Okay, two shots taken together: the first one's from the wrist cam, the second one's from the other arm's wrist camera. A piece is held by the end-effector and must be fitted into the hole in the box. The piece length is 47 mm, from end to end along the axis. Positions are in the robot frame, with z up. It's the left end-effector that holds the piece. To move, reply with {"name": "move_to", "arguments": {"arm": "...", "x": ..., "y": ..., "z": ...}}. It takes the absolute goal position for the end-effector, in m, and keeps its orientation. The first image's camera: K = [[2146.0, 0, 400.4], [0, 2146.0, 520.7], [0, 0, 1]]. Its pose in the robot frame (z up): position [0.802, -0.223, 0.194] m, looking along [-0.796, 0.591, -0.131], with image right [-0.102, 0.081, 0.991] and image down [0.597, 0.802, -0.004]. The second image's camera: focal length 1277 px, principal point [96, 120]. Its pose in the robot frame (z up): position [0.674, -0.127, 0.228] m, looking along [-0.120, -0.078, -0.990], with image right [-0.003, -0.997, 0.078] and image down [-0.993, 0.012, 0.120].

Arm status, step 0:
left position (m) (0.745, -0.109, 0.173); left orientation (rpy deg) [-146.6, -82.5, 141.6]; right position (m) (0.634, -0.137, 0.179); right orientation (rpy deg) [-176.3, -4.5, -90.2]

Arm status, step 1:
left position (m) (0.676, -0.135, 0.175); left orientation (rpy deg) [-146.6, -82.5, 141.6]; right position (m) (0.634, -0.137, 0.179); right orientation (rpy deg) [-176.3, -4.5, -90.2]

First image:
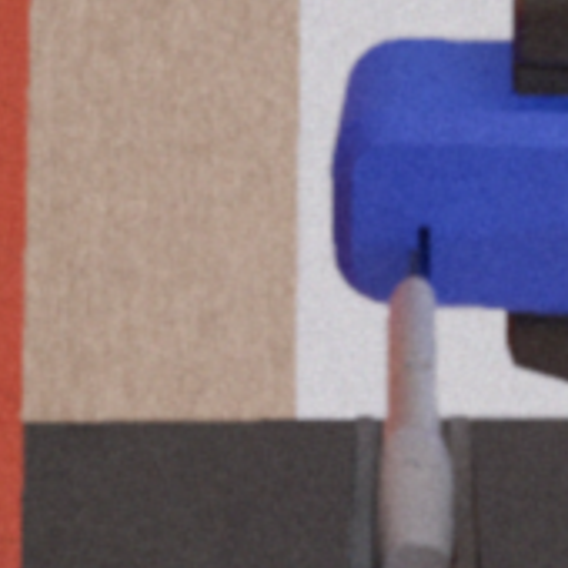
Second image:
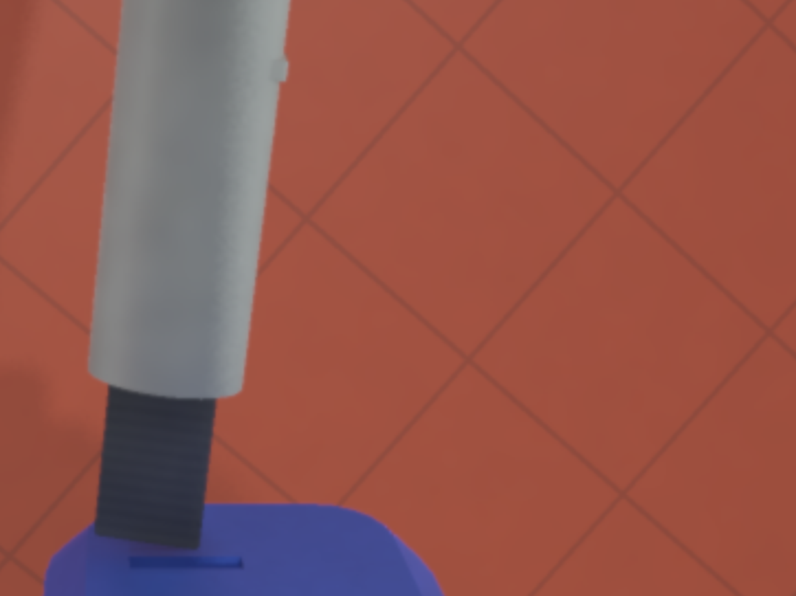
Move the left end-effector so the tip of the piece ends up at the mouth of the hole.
{"name": "move_to", "arguments": {"arm": "left", "x": 0.675, "y": -0.137, "z": 0.176}}
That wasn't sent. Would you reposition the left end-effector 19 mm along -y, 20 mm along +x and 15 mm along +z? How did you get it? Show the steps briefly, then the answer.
Now at (0.676, -0.135, 0.175)
Move by (0.020, -0.019, 0.015)
x: 0.676 + 0.020 = 0.696
y: -0.135 - 0.019 = -0.154
z: 0.175 + 0.015 = 0.190
=> {"name": "move_to", "arguments": {"arm": "left", "x": 0.696, "y": -0.154, "z": 0.190}}
